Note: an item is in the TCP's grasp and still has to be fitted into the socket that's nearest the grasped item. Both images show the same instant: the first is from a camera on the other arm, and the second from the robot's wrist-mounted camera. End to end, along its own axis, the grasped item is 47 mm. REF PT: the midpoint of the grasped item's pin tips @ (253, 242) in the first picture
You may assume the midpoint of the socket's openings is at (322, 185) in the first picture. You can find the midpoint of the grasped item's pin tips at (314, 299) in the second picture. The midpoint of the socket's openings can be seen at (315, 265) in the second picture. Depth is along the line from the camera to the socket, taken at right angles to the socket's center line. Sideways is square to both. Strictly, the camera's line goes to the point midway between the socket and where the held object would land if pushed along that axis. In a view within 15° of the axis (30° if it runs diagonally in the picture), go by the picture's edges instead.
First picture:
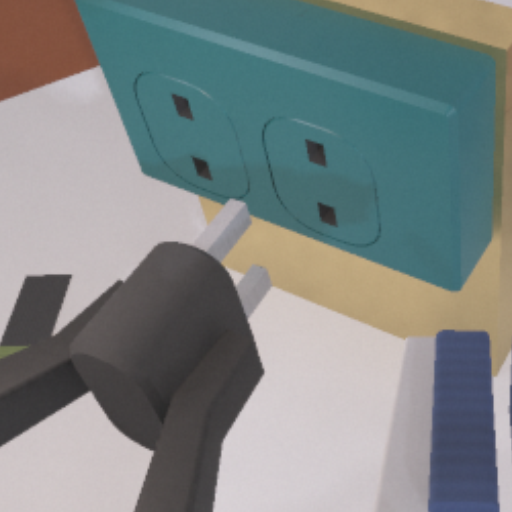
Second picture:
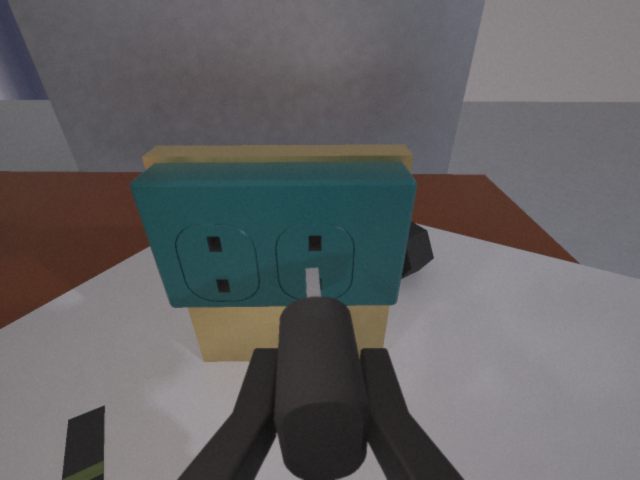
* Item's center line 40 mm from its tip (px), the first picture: (148, 378)
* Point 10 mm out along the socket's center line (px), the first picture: (300, 211)
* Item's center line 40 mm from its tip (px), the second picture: (322, 414)
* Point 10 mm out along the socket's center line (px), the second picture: (315, 280)
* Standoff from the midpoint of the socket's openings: 27.6 mm
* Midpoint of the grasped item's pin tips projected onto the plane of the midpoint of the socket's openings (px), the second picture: (314, 253)
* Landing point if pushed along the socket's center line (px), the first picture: (317, 167)

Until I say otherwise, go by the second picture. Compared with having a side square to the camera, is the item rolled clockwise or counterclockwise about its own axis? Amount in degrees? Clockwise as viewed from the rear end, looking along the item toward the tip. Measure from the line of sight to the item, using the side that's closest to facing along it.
0.0°

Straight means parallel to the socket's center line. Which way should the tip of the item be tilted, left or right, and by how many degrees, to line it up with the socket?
Right, 2.8 degrees

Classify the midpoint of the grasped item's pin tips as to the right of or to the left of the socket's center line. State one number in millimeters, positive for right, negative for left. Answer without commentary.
-0.5

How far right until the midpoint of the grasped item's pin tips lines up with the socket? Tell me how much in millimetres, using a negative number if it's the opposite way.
0.5

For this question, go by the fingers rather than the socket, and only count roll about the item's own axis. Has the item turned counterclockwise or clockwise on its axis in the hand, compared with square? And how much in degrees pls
Counterclockwise, 2.4°

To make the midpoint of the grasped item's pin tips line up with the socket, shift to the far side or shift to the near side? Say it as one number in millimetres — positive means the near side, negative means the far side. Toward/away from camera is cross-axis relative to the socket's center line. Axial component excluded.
-6.0

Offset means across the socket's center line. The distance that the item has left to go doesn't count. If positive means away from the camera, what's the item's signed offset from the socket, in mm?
-6.0 mm
